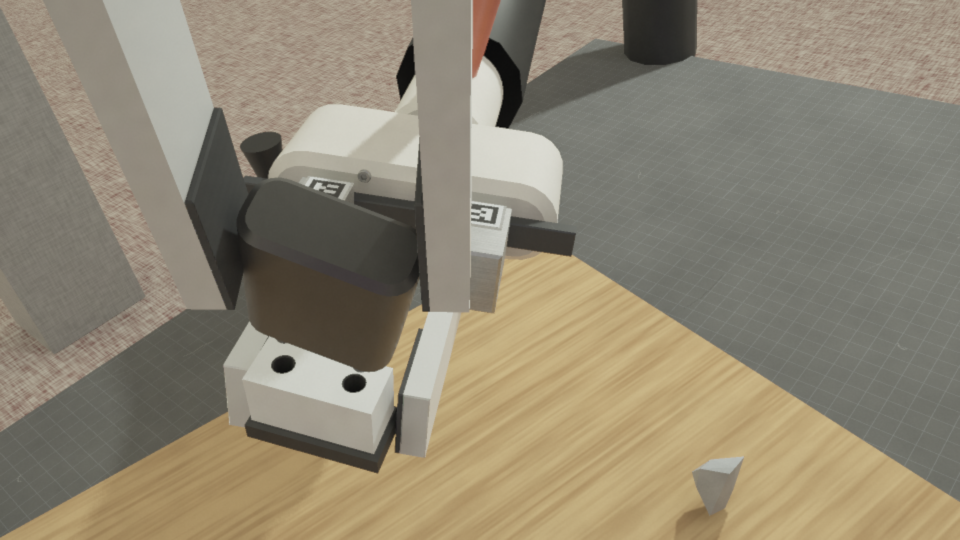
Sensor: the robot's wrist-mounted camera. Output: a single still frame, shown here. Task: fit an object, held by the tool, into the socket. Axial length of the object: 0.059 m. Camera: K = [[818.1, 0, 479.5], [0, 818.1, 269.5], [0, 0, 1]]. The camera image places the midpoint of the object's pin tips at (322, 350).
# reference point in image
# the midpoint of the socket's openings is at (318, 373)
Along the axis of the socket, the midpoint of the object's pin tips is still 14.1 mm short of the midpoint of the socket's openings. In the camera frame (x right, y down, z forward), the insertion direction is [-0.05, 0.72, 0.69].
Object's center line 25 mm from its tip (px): (326, 309)
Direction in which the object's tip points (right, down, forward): [-0.20, 0.42, 0.88]
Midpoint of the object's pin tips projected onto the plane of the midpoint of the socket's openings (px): (327, 387)
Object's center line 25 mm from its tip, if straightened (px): (313, 273)
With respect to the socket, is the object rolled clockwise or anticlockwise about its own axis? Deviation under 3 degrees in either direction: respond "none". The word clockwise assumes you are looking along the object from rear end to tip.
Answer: none
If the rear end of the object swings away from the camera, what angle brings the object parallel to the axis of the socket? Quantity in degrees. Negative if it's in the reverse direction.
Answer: 22
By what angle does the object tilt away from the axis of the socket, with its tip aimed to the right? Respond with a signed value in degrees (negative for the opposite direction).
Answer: -4
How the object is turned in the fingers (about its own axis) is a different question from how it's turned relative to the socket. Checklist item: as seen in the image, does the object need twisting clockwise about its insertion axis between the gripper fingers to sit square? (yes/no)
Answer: No
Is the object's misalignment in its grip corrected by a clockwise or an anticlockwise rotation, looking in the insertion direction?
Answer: Anticlockwise
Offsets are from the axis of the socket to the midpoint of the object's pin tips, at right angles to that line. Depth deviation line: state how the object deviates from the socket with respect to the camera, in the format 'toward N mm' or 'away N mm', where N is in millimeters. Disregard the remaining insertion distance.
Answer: toward 4.8 mm
